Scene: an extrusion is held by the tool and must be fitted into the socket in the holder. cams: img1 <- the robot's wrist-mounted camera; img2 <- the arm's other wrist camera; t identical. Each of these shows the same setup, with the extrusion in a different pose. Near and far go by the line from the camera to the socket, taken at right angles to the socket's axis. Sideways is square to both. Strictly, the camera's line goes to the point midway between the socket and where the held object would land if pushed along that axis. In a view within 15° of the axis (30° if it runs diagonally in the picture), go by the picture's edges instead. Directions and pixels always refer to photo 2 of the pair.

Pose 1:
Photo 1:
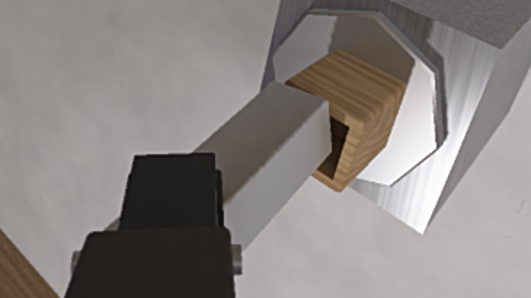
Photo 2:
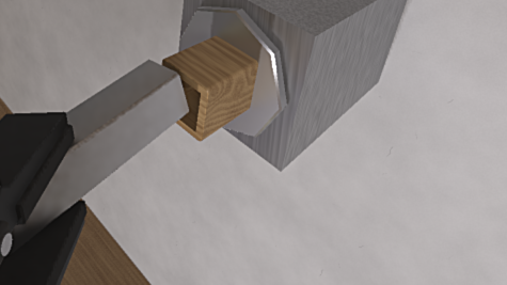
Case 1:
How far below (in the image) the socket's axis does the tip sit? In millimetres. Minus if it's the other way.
-7.8
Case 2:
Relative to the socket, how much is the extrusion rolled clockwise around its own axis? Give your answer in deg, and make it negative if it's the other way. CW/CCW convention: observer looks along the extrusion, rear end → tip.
-13
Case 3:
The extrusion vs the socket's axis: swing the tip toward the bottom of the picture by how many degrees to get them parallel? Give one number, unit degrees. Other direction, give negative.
8
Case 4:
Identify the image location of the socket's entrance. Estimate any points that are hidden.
(181, 100)

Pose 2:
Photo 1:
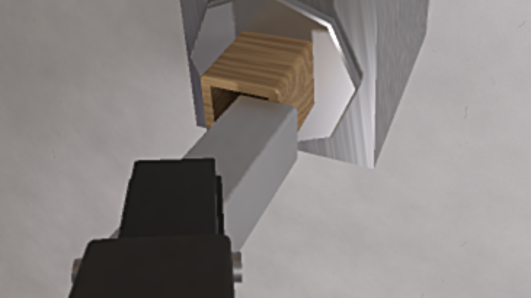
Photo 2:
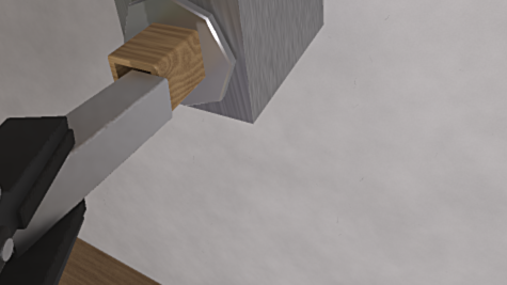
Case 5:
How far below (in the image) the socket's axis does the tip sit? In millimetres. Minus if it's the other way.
6.7
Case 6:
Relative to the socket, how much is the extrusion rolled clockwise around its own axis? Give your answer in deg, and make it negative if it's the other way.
0
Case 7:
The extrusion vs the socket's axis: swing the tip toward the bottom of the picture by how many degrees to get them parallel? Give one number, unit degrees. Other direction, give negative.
-4
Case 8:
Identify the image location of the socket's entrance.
(136, 86)
